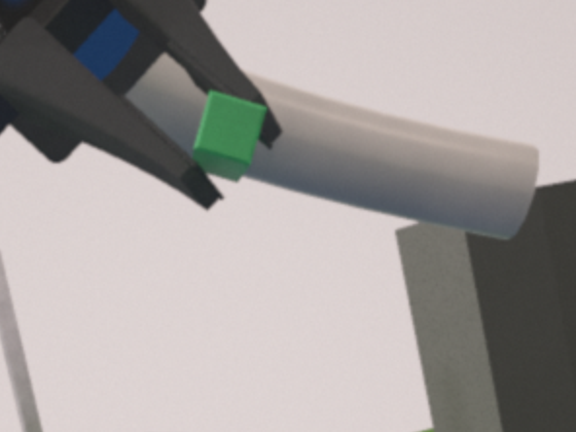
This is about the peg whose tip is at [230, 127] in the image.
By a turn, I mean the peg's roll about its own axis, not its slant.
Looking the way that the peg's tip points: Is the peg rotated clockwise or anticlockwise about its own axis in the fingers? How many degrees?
28.1° clockwise
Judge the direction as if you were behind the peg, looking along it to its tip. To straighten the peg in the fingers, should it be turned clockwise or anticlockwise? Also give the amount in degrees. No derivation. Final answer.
28.1° anticlockwise
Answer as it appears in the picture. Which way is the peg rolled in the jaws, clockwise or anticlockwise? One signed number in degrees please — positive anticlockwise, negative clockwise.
28.1
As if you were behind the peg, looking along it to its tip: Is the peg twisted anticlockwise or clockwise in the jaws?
Clockwise
